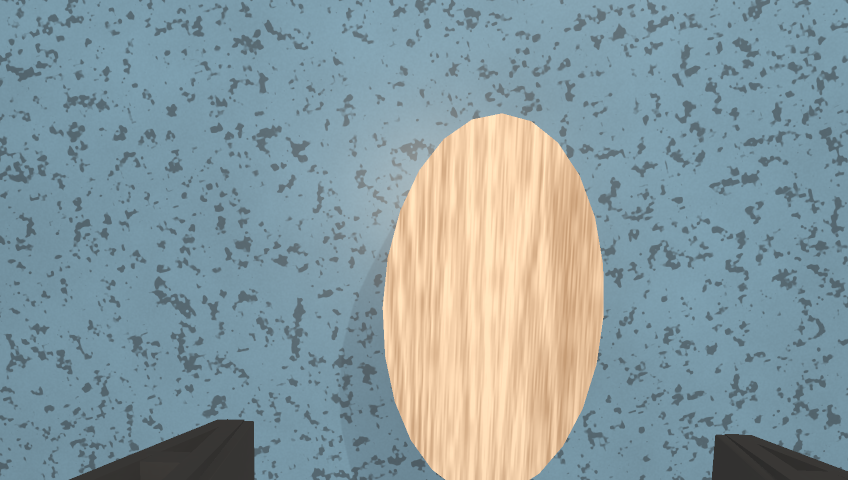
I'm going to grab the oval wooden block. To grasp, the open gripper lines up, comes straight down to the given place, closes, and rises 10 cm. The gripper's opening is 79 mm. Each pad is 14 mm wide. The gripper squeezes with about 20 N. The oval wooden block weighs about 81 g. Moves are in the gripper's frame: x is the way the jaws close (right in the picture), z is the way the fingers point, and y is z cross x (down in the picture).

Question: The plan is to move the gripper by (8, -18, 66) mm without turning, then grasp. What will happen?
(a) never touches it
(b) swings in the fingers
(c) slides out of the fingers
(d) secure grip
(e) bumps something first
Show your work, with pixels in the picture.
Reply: Open fingertips: (354, 287) and (628, 294)
Their height above the table: 16 mm
Way in: clear.
The fingers overlap it by 13 mm from their tips.
Width at the pads: 57 mm
Once gripped, the pads press on it head-on.
Weight: about 81 g
Center of mass: (487, 300), 3 mm horizontally from the middle of where it's gripped
The pads can hold that.
Answer: d
